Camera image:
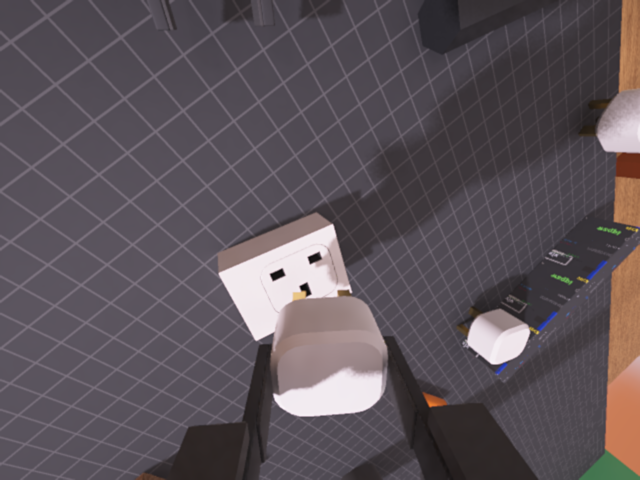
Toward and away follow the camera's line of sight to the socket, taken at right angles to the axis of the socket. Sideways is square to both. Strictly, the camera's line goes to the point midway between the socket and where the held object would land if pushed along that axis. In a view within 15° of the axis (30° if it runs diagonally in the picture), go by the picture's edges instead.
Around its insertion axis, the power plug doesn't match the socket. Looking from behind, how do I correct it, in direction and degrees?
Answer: Counter-clockwise by 16°
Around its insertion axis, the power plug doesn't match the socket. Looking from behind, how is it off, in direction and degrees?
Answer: Clockwise by 16°
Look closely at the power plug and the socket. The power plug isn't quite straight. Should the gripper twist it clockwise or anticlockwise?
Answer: anticlockwise
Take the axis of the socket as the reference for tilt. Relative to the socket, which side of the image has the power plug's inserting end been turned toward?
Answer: Right
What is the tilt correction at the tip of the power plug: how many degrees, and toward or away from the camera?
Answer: 11° toward the camera
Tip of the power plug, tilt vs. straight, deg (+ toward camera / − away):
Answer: -11°
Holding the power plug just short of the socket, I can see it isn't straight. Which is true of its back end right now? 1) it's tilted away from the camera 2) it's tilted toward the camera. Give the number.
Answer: 2
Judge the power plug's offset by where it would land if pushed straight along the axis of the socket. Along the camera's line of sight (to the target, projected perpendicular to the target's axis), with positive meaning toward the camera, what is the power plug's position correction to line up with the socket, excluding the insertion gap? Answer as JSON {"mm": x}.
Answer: {"mm": 9.4}
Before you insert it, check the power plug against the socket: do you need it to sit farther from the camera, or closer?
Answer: Closer
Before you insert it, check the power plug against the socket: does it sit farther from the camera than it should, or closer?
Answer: Farther
